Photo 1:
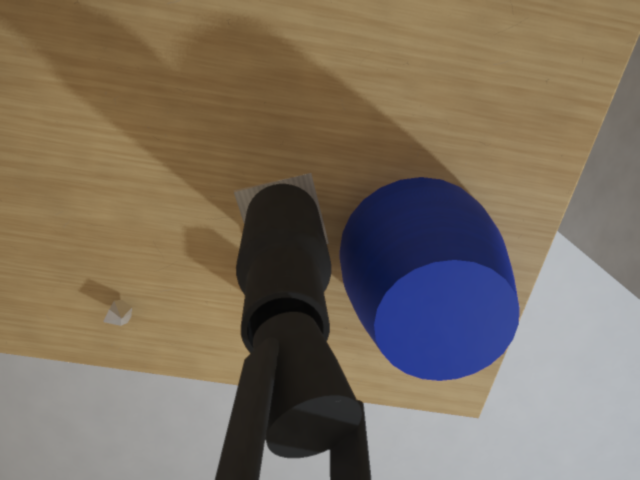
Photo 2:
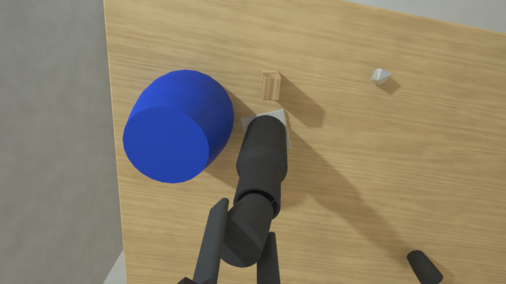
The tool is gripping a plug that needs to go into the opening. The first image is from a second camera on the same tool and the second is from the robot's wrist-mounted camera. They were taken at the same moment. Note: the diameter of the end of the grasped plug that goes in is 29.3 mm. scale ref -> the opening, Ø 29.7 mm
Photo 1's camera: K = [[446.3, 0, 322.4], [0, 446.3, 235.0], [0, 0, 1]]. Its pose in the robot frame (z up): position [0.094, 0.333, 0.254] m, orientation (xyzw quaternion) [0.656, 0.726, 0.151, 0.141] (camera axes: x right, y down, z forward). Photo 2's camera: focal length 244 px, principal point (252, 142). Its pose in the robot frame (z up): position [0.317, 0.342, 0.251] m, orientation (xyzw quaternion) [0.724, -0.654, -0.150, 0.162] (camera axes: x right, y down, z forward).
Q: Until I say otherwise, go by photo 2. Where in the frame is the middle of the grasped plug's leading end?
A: (256, 209)
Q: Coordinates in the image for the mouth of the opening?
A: (256, 205)
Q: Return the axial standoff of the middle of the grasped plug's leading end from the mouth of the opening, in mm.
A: 4 mm
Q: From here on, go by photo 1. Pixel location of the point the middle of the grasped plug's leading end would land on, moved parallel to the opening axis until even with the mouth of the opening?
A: (285, 330)
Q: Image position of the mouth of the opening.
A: (285, 330)
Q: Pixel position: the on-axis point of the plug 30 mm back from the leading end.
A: (307, 403)
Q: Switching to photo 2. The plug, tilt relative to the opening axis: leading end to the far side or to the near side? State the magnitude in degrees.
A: far side, 11°
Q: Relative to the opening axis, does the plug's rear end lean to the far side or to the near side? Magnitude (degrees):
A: near side, 11°
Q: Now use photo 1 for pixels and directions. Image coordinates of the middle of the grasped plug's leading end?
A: (285, 336)
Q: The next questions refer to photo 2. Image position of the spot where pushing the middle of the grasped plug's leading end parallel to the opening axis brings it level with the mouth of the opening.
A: (256, 206)
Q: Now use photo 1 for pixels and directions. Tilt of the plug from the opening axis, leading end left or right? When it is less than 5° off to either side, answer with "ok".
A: left
